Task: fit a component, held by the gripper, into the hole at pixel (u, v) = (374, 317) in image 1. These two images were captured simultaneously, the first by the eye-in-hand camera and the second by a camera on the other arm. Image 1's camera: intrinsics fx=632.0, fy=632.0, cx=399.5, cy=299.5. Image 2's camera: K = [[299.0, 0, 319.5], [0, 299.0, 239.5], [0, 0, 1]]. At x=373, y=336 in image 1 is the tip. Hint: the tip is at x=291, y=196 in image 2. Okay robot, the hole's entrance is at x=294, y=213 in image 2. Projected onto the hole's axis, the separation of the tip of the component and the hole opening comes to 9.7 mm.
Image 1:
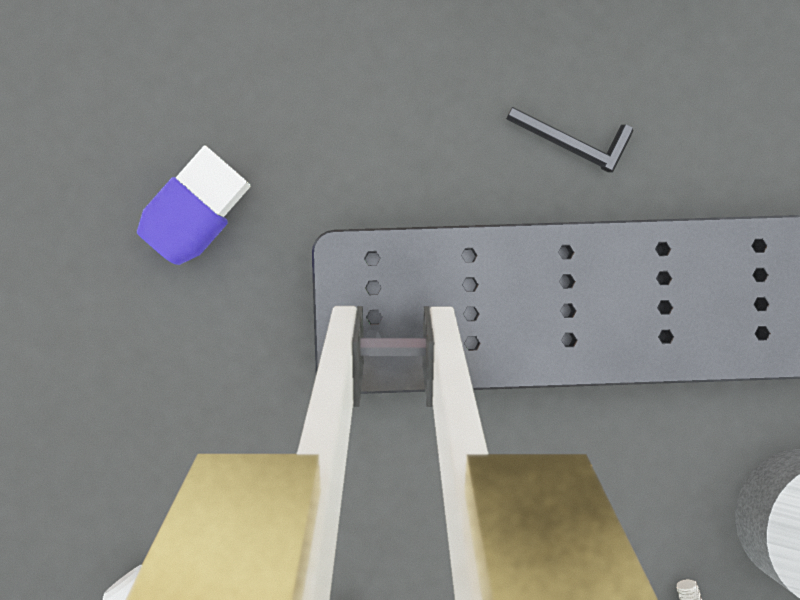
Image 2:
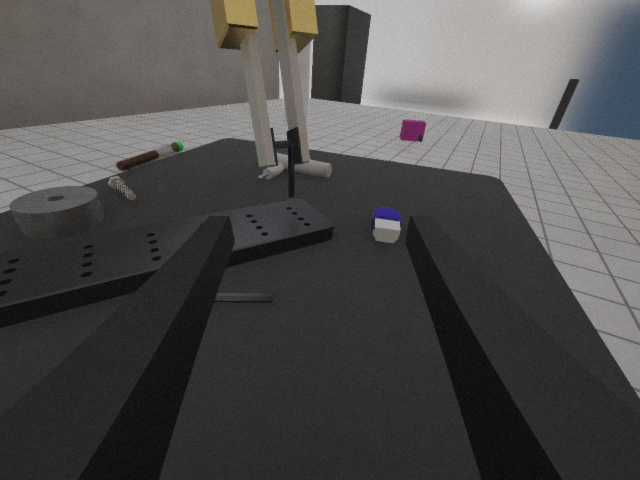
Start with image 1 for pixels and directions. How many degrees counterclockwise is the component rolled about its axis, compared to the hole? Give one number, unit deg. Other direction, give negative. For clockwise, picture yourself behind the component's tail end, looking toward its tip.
-2
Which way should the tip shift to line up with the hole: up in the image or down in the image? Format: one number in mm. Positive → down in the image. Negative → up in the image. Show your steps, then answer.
Tip at x=373, y=336, hole at x=374, y=317
Gap along the axis ≈ 9.7 mm
Pushed straight in, it lands at x=374, y=334
Its miss has a component of 17.8 px down in the image
Scale that way ≈ 3.49 px/mm
Offset = 17.8 / 3.49 = 5.1 mm
Answer: -5.1
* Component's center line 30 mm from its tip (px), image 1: x=371, y=345
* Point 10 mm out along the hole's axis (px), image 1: x=373, y=317
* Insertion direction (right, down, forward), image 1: [-0.01, 0.01, 1.00]
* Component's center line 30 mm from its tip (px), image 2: x=291, y=150
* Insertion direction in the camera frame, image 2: [-0.06, 0.86, 0.51]
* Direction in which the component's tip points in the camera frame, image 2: [-0.04, 0.86, 0.51]
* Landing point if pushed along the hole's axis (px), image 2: x=291, y=210
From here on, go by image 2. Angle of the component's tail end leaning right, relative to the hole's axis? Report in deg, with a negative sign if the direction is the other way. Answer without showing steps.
-1
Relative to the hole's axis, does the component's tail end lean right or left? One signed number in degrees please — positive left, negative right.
1
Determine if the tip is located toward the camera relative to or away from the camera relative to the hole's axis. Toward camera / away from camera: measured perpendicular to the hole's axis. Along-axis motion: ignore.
Away
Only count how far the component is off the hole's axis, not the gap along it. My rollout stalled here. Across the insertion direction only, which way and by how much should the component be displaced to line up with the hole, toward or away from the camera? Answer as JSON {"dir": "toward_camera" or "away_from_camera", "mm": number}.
{"dir": "toward_camera", "mm": 4.6}
